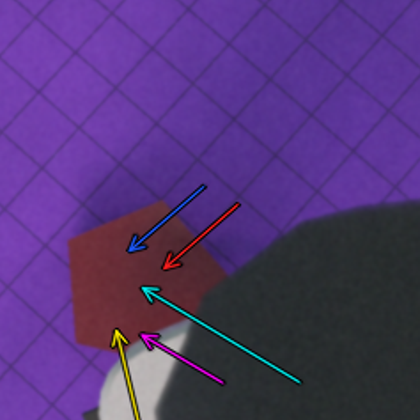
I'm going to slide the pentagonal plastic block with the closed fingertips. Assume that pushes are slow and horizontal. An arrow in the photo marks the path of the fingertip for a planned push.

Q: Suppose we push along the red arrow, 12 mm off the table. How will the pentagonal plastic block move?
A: It slides along with almost no turn.
